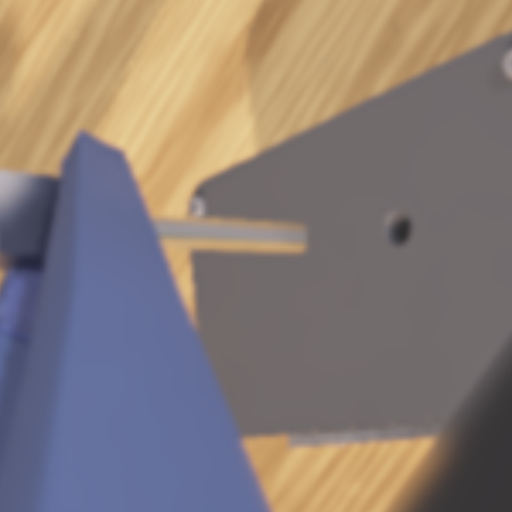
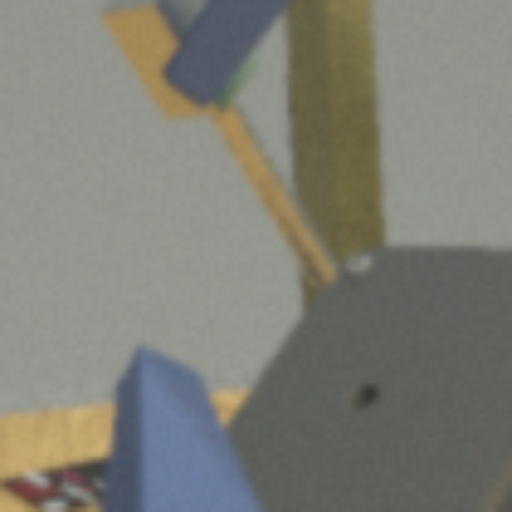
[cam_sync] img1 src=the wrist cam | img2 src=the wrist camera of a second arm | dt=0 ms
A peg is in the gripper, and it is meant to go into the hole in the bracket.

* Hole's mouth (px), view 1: (397, 228)
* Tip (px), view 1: (301, 239)
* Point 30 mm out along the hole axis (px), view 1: (244, 219)
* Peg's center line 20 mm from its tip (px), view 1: (185, 232)
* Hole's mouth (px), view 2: (361, 396)
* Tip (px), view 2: (326, 279)
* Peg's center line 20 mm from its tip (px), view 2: (262, 173)
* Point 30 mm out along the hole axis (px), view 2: (275, 254)
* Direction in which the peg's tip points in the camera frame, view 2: [0.51, 0.64, 0.58]
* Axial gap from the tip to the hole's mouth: 22.4 mm
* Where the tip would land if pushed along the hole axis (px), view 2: (387, 384)
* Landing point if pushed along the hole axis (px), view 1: (414, 244)

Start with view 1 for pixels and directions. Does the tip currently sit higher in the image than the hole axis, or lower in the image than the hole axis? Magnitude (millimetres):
2.4 mm lower

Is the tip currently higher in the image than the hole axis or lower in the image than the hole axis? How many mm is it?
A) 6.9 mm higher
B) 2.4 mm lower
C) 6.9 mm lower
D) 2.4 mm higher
B
